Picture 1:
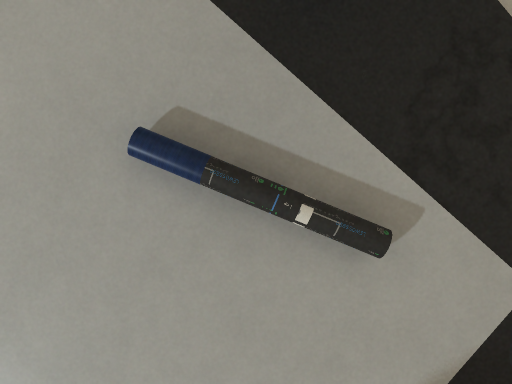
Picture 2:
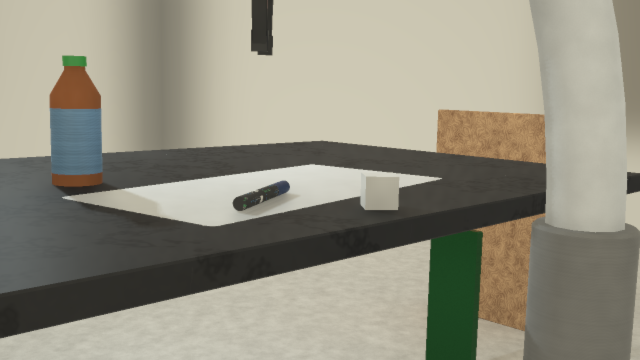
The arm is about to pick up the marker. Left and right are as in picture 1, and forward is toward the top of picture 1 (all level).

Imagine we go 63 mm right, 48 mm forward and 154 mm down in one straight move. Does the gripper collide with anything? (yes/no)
no
